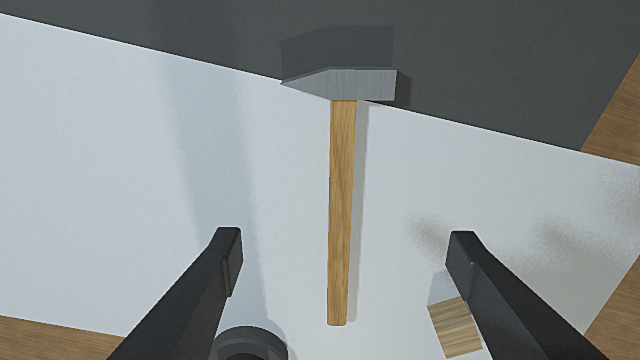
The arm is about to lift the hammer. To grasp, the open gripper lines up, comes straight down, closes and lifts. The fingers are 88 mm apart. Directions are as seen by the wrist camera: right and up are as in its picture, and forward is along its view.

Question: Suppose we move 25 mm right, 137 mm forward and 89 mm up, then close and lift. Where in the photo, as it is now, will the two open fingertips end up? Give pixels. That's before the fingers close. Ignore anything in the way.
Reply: (309, 104) and (418, 106)

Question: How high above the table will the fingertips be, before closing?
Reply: 7 mm

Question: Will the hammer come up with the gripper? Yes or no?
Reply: Yes
